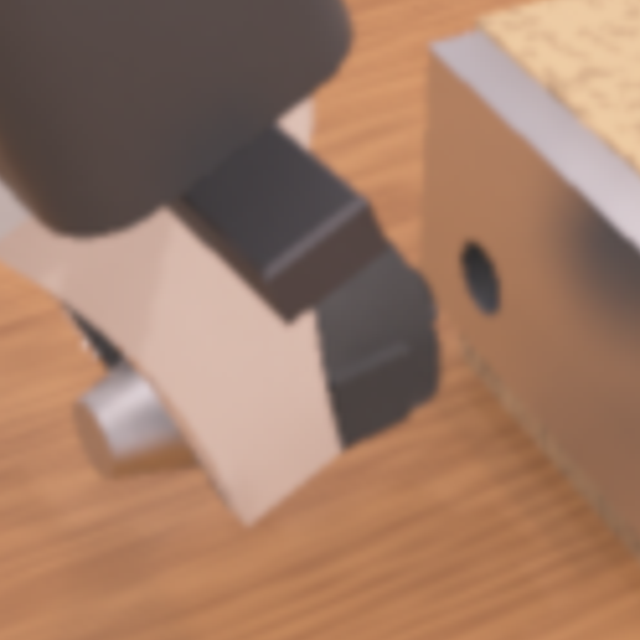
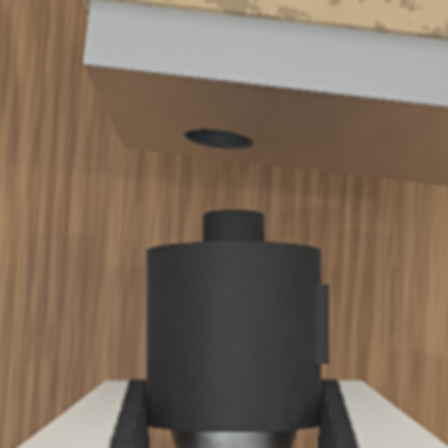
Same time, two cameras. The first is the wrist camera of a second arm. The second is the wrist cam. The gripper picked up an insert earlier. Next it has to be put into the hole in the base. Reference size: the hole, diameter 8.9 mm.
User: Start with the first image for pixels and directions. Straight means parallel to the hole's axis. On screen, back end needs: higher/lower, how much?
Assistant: Higher, 6°

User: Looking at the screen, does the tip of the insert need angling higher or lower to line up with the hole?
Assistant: Lower

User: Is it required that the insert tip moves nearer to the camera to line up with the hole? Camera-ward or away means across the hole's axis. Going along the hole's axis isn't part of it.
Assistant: no

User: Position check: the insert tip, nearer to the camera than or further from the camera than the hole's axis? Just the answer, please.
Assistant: nearer

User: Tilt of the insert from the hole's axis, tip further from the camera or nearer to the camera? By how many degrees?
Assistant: further, 4°

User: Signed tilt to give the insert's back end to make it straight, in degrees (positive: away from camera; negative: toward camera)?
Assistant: +4°

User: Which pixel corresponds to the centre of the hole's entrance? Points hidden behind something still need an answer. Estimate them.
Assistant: (480, 277)

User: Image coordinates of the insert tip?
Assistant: (417, 296)

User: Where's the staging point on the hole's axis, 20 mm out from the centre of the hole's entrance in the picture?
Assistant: (335, 323)

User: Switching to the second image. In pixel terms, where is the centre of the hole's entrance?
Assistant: (218, 139)

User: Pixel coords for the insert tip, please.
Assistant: (233, 214)

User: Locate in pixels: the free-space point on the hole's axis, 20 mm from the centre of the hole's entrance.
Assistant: (202, 279)

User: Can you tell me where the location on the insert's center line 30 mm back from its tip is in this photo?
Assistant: (233, 432)

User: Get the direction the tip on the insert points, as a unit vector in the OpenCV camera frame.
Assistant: [0.00, -1.00, -0.01]

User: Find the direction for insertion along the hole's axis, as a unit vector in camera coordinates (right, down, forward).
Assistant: [0.12, -0.99, 0.02]

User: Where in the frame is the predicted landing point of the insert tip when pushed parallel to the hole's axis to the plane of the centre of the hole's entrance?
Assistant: (242, 136)

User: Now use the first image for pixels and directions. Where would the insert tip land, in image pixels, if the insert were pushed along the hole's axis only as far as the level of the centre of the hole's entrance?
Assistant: (496, 271)

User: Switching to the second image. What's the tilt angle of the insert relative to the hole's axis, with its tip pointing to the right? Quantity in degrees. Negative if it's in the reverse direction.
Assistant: -7

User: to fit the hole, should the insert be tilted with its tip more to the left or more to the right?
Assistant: right
